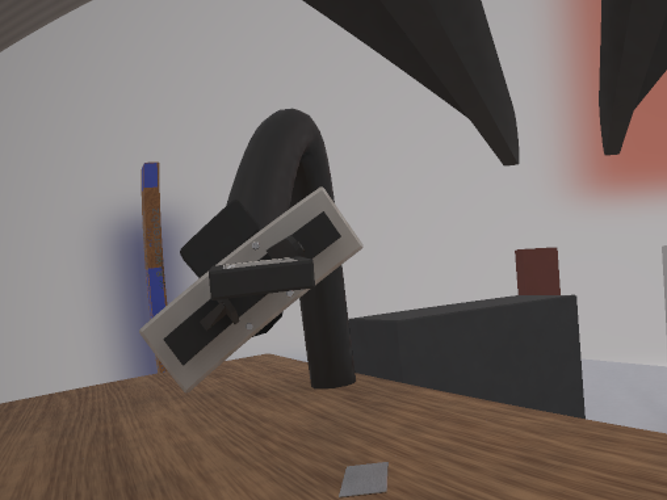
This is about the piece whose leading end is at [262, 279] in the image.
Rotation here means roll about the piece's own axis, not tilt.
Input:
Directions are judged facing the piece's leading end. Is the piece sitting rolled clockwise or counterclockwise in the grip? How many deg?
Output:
31° clockwise
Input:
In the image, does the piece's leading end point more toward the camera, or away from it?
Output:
toward
